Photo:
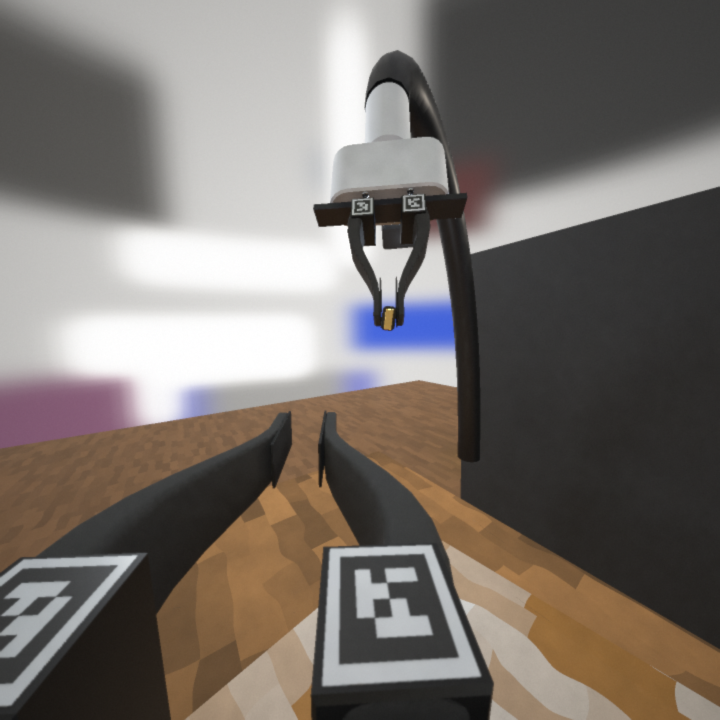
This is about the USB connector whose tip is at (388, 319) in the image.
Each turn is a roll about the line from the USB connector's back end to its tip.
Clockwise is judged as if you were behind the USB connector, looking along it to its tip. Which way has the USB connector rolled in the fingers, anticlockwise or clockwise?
Anticlockwise
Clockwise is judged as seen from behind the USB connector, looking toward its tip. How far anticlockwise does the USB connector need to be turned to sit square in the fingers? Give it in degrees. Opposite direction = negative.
-8
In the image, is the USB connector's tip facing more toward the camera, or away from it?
Toward
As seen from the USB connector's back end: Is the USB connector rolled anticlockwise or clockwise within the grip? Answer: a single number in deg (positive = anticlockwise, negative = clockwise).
8
